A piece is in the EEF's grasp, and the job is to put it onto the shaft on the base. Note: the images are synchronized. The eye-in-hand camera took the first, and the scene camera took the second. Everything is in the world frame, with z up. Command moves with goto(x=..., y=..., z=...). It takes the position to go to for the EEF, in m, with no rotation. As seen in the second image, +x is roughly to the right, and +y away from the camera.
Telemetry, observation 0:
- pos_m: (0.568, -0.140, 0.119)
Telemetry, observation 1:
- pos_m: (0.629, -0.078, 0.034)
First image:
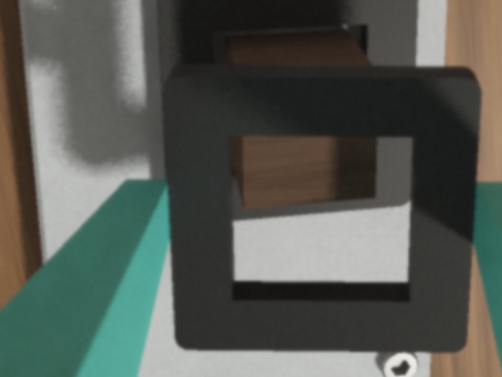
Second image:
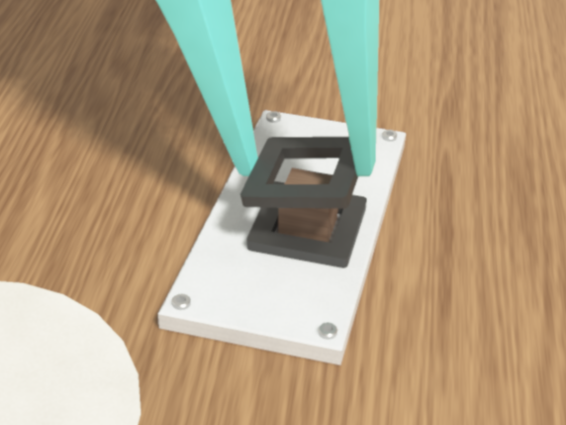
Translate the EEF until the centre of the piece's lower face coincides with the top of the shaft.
goto(x=0.630, y=-0.074, z=0.027)
